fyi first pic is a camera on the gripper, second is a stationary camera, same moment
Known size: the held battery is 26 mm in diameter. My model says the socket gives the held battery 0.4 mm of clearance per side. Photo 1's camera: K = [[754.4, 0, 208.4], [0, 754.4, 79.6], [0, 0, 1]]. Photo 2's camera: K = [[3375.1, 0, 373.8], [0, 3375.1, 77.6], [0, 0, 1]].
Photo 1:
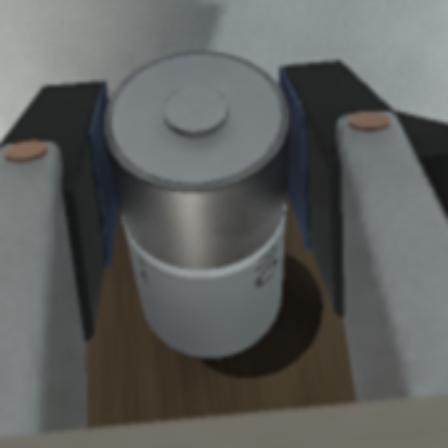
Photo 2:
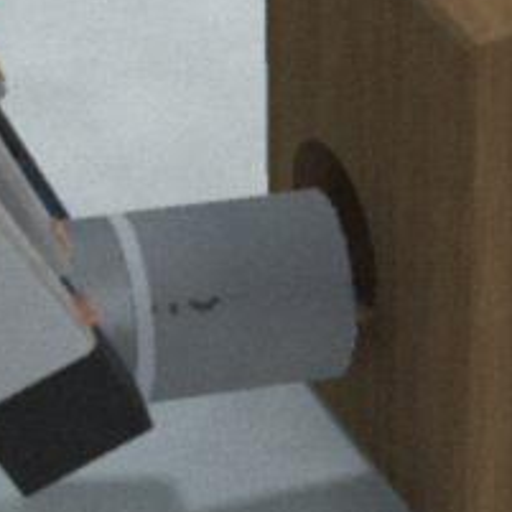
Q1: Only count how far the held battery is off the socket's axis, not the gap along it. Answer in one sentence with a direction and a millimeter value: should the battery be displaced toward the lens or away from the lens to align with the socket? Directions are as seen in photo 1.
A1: It should be displaced 4.1 mm toward the lens.
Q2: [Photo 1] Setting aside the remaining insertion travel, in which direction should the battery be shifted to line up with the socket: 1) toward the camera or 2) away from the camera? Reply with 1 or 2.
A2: 1
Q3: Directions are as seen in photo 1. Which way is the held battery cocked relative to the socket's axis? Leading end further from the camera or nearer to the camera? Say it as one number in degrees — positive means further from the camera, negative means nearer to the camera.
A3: 5
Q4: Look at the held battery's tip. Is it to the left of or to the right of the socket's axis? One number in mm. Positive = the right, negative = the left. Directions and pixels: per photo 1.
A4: -5.9
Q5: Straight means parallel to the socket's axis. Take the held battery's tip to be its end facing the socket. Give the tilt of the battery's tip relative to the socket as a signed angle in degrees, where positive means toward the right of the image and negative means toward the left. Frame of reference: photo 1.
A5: -8°
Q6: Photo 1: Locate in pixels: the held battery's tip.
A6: [211, 290]
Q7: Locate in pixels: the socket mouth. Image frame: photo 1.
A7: [251, 308]
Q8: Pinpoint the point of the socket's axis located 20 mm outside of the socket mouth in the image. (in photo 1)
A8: [231, 248]
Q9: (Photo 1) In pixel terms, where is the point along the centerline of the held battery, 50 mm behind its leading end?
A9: [196, 113]
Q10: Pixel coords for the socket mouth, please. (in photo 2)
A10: [333, 231]
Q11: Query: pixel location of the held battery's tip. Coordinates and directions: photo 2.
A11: [328, 282]
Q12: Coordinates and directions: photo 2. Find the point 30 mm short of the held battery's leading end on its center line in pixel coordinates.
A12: [115, 310]
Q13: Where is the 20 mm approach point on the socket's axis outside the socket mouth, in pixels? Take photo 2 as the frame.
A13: [201, 269]
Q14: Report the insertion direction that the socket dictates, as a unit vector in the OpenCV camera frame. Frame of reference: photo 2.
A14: [0.90, -0.24, 0.38]
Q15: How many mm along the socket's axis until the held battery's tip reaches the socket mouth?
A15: 4.0 mm
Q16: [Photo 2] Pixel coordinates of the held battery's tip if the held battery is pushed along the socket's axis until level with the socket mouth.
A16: [354, 274]
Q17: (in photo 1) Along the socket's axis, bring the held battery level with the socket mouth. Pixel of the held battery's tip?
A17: [215, 301]
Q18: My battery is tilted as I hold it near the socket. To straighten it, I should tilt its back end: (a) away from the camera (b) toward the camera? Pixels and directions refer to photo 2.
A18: b
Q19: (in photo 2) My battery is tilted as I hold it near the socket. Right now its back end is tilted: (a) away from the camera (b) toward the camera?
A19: a
